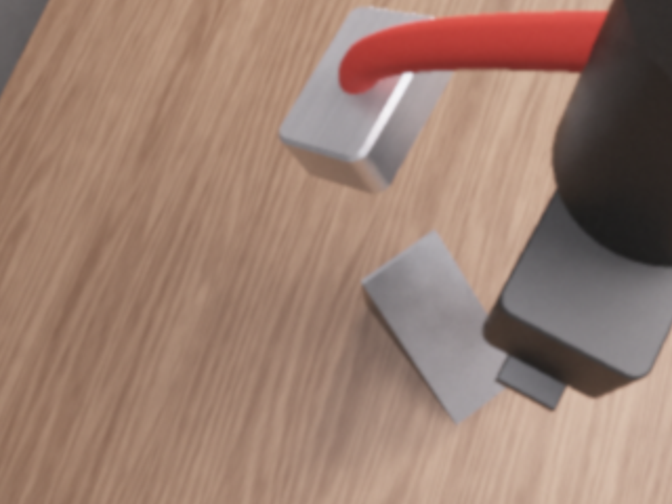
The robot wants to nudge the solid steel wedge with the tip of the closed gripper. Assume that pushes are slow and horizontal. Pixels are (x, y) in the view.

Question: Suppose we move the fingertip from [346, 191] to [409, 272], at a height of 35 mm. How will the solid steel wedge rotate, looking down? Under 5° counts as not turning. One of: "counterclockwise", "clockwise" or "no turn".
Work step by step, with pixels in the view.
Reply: In the view, it goes mostly down.
The center of mass is at [431, 314]. Projected to the push's height, it's at [432, 305].
The push's line passes through the center of mass.
Pushing down, through the center of mass, slides it with almost no turn.
Answer: no turn
